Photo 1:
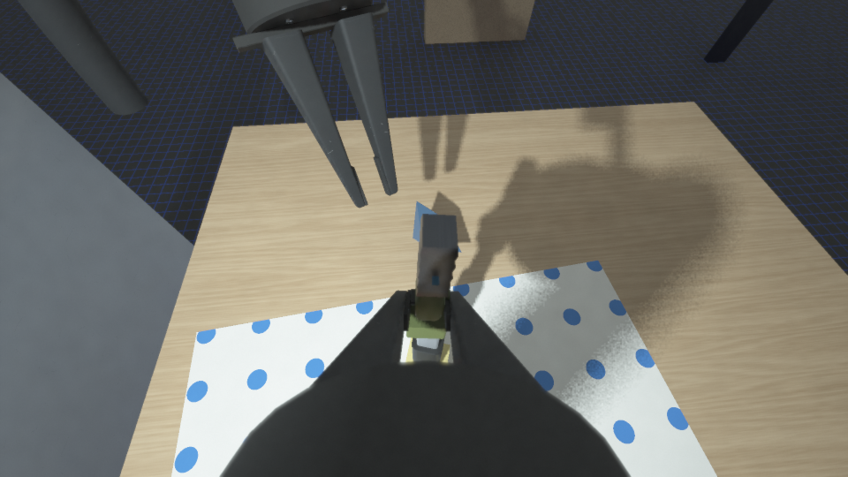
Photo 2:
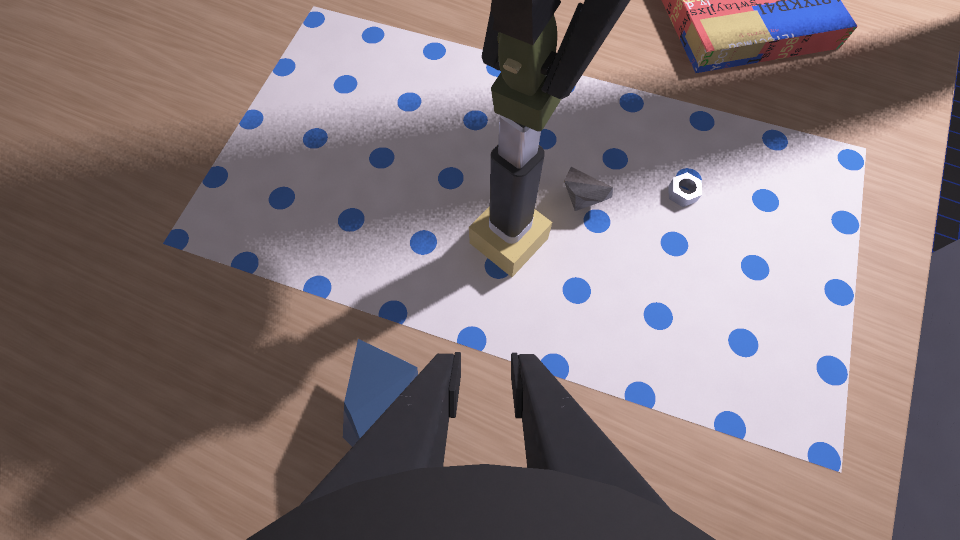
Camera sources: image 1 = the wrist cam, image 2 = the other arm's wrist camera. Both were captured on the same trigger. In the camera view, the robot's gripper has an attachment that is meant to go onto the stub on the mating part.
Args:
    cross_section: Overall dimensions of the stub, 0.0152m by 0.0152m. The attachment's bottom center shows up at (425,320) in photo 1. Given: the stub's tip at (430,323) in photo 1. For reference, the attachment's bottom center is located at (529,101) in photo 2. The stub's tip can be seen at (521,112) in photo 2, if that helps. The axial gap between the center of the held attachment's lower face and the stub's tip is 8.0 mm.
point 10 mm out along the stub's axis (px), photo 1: (430,318)
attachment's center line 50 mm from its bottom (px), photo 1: (432,276)
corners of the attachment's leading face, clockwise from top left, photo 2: (519,71), (567,90), (540,133), (492,112)
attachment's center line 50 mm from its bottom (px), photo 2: (526,9)
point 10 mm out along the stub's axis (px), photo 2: (523,96)
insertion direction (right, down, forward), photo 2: [0.01, 0.38, 0.93]
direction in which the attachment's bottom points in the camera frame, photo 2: [0.11, 0.31, 0.95]
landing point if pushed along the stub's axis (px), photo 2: (528,113)
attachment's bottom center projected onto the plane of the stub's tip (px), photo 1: (425,324)

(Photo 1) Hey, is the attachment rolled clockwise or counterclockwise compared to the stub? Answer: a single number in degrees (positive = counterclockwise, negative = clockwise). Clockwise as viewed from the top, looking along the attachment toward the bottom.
11

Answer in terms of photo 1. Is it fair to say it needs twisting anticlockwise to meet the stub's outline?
No

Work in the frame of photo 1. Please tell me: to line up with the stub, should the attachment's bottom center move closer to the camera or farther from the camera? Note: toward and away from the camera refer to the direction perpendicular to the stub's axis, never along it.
farther

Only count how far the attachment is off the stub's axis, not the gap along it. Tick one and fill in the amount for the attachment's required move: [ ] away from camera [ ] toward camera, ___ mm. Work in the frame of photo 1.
Away from camera, 0.8 mm

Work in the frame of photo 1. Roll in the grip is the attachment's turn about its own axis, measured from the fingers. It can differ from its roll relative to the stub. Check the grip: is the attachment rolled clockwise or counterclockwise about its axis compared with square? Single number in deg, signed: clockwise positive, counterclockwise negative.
0

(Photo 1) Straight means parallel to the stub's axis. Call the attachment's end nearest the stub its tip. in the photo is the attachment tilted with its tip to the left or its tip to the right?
left

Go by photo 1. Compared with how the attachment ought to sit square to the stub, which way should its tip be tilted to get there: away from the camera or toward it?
Away from the camera

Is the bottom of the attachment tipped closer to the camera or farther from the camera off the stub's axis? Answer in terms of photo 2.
farther
